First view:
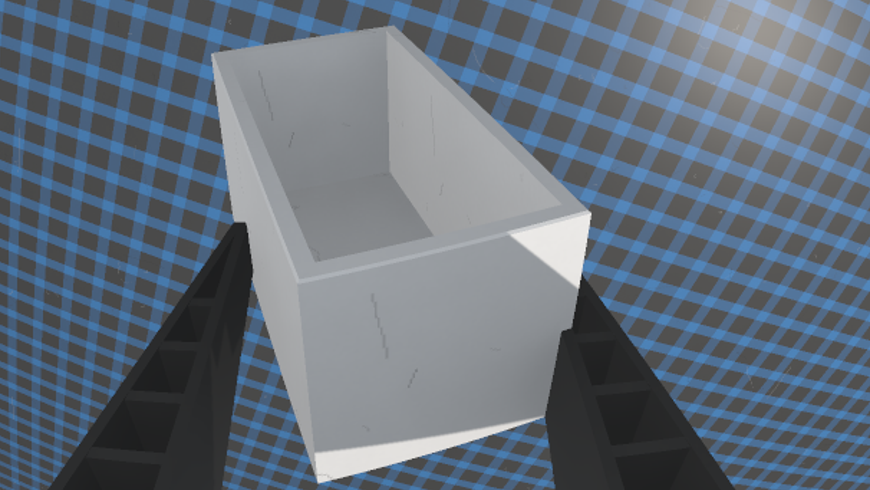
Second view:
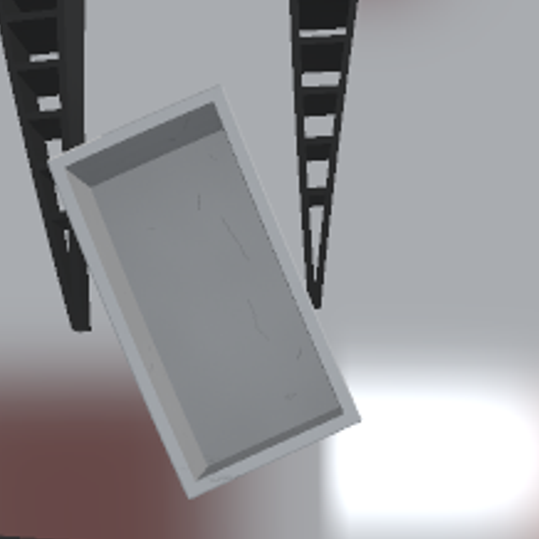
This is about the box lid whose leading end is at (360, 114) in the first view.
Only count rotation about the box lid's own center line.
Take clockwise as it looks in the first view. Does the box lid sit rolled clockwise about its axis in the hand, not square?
no
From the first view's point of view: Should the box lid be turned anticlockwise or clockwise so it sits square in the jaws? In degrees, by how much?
18.5 deg clockwise
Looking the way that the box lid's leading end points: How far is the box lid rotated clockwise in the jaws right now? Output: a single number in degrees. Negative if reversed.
18.5
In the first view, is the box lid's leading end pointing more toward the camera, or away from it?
toward
